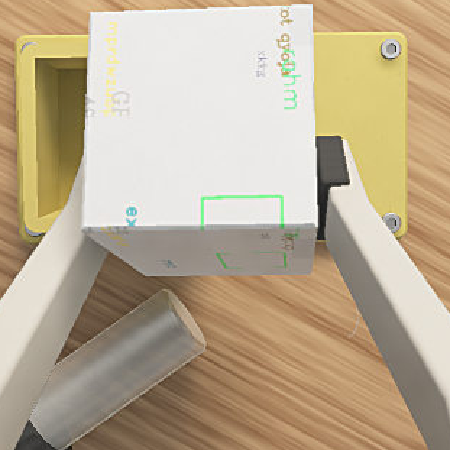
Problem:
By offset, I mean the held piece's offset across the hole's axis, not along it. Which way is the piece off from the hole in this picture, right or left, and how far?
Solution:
Right, 28.0 mm

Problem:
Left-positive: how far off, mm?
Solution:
-28.0 mm

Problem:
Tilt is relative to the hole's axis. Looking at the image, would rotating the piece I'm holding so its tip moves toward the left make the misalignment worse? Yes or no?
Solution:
No

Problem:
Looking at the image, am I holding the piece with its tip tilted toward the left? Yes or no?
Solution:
No

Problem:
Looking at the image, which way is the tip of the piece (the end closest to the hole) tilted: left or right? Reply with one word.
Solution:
right

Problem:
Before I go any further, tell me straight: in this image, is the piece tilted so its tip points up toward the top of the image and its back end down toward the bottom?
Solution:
No

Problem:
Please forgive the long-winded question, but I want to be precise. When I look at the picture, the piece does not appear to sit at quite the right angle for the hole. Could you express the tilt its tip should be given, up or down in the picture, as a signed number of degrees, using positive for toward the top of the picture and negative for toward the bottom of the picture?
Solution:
+16°

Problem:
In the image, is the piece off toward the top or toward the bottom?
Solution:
Bottom

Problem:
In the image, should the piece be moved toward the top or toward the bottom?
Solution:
Top
